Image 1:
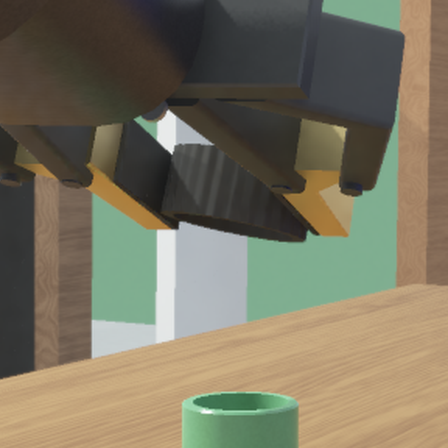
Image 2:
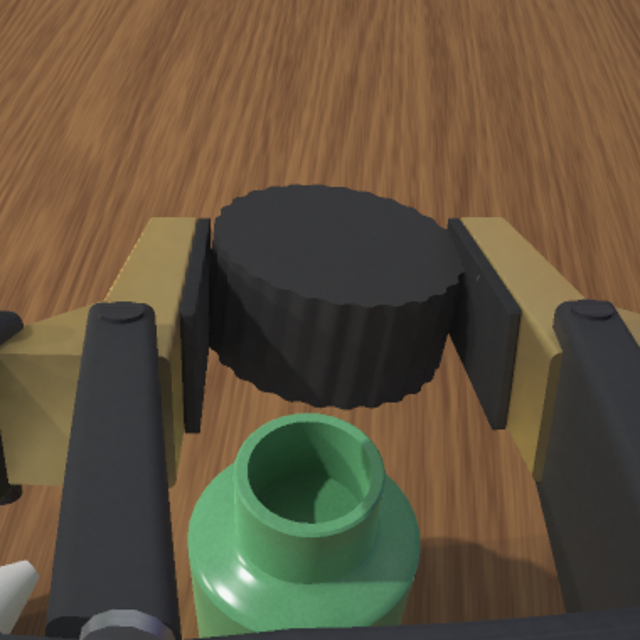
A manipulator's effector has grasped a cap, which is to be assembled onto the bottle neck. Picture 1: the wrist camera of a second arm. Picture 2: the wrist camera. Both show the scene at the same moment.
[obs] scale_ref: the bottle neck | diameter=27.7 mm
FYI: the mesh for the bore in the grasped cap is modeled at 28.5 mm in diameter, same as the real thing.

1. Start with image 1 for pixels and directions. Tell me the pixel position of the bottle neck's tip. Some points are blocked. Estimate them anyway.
[240, 401]
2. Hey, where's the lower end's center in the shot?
[233, 227]
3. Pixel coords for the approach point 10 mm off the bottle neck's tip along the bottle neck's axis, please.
[240, 359]
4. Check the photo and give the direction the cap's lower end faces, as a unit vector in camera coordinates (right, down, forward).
[-0.19, 0.98, -0.11]
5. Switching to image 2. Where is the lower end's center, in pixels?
[323, 334]
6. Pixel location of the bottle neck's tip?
[309, 470]
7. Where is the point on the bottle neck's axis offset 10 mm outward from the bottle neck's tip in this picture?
[312, 437]
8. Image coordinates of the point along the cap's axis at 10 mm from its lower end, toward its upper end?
[334, 274]
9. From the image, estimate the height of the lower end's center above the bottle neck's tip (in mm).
42
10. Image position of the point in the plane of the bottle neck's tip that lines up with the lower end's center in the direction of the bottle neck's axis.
[310, 494]
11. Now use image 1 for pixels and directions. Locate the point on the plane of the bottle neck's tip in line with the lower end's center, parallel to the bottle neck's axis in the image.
[231, 405]
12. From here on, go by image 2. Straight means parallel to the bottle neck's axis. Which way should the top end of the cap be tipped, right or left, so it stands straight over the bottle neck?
It should be tipped left.
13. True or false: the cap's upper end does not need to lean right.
true
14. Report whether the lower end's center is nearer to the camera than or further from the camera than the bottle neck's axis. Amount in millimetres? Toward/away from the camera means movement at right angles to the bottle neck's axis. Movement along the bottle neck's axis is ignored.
5 mm nearer
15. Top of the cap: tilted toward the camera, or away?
Away
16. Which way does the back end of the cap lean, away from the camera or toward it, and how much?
Away from the camera, 13 degrees.
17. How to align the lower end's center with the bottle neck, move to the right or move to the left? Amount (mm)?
0 mm
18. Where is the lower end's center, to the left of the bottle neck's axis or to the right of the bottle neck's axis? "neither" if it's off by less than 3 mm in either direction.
neither
